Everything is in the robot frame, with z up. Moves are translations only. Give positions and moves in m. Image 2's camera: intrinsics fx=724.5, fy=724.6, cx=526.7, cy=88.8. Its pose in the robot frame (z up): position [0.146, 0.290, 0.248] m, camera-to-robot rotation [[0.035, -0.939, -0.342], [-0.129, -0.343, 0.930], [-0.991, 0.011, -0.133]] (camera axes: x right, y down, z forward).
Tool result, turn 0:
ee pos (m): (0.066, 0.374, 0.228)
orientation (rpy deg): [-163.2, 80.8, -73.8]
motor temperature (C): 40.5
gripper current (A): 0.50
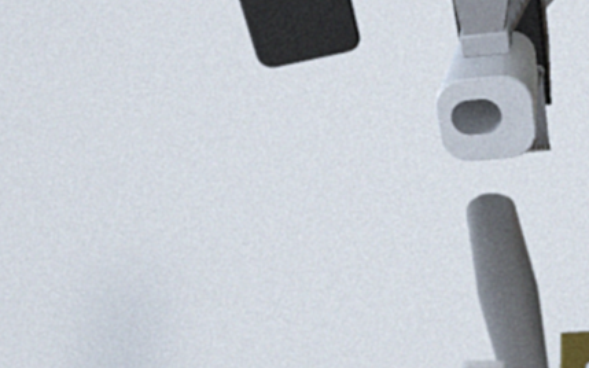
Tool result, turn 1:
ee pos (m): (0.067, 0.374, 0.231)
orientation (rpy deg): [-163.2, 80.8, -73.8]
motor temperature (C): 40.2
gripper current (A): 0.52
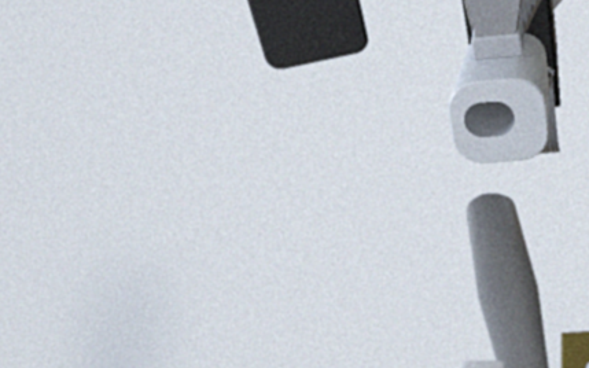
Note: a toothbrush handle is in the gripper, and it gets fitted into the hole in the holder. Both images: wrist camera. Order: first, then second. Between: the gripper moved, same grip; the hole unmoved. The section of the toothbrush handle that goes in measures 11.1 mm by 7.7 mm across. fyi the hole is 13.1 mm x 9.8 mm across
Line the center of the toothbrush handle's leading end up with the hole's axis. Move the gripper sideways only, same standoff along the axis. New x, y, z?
(0.076, 0.374, 0.233)

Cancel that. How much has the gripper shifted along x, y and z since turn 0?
(0.001, 0.000, 0.003)

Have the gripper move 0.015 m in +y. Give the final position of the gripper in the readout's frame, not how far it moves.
(0.067, 0.389, 0.231)
